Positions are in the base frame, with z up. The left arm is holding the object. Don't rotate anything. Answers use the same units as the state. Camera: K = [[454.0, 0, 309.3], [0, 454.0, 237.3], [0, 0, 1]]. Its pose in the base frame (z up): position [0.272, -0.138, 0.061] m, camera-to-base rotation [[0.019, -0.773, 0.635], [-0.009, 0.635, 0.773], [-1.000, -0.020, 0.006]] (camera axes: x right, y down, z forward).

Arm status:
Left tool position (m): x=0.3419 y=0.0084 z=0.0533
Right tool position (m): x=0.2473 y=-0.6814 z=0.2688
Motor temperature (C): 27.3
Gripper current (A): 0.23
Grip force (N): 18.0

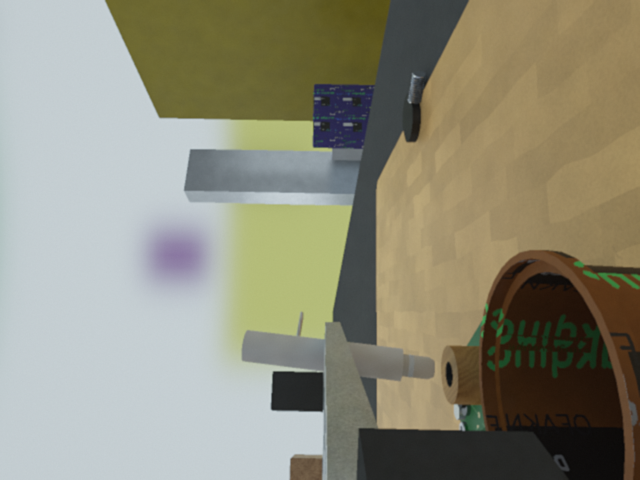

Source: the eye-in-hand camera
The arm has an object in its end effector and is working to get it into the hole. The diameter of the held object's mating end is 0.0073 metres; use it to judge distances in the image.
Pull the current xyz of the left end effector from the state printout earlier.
x=0.3419 y=0.0084 z=0.0533

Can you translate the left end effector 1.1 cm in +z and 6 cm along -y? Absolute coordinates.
x=0.3419 y=-0.0516 z=0.0643

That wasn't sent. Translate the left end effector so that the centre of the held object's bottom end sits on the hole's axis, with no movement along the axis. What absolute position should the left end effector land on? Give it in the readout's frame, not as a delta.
x=0.3412 y=0.0109 z=0.0533
